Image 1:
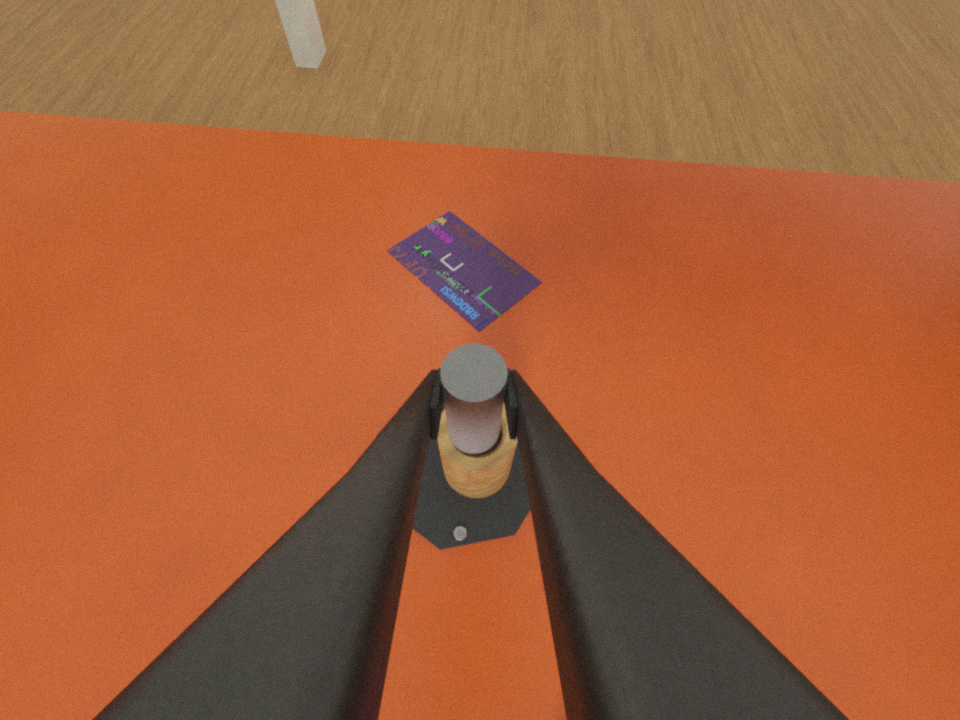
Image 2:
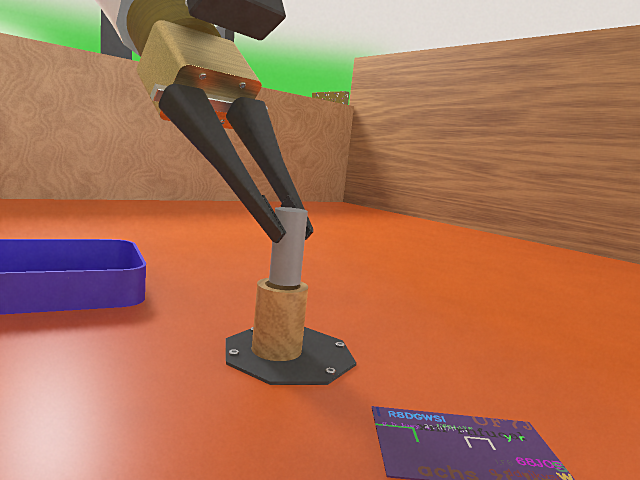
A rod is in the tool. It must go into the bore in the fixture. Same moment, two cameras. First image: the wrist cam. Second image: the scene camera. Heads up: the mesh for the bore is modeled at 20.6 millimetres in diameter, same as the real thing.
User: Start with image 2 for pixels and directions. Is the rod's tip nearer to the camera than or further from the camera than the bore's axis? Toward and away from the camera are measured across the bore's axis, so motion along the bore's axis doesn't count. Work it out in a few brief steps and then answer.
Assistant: Image 2: lower end at (284, 281), bore at (282, 284)
Image 1: lower end at (473, 428), bore at (477, 430)
Let g be the gap along the axis, d the offset away from image 2's camera, and s the offset to the right in image 2
s ≈ 1.0 mm
In image 2 it looks 2.3 mm out along the axis: 0.96 g + 0.29 d = 2.3
In image 1 it looks 0.5 mm out along the axis: 0.37 g - 0.68 d + 0.63 s = 0.5
Solving: g = 2.0 mm, d = 1.3 mm
Answer: further
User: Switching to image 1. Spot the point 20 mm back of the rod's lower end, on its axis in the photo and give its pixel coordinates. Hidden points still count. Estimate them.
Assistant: (473, 407)
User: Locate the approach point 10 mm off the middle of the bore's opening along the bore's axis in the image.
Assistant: (477, 420)
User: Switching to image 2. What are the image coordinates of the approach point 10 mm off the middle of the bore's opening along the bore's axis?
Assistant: (284, 269)
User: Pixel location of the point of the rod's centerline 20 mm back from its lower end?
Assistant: (287, 250)
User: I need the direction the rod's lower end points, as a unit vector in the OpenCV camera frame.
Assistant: [-0.10, 0.98, 0.19]
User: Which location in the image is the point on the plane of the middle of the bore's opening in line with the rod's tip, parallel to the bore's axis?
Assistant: (284, 284)
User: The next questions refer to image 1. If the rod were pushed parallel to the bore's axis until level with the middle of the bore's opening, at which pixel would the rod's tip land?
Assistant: (473, 430)
